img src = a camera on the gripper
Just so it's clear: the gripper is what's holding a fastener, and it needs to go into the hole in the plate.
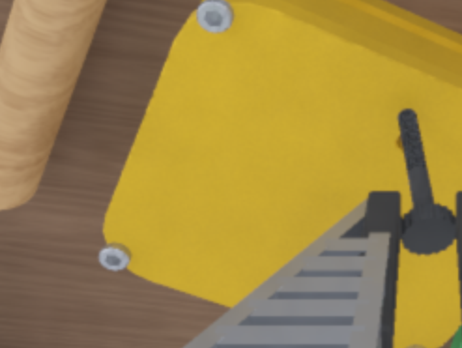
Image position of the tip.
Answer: (406, 115)
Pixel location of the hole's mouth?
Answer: (409, 143)
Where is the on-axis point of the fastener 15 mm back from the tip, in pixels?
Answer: (417, 171)
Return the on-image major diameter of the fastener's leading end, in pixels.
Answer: 20 px
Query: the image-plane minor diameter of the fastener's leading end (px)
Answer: 15 px
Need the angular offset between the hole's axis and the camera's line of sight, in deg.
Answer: 39°
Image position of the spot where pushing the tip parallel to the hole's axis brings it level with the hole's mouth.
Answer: (407, 108)
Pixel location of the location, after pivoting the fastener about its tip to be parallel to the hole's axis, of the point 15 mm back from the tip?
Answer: (404, 165)
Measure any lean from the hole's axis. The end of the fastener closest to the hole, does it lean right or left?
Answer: It leans left.
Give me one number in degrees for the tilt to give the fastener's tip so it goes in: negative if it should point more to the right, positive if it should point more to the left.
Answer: -9°
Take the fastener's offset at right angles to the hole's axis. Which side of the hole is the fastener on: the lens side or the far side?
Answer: the lens side
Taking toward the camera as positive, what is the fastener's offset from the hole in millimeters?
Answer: 9 mm
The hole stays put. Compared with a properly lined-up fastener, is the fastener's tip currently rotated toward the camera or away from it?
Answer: The tip is rotated 6° toward the camera.
